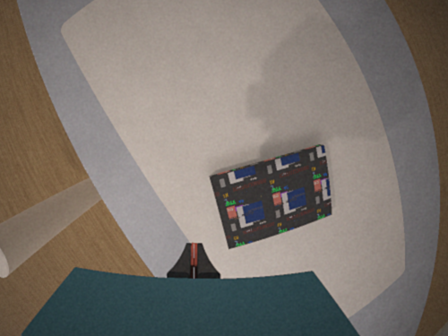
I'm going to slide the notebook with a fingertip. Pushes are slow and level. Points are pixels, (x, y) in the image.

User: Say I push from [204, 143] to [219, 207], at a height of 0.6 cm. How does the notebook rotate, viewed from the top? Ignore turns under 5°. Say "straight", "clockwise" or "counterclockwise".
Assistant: counterclockwise
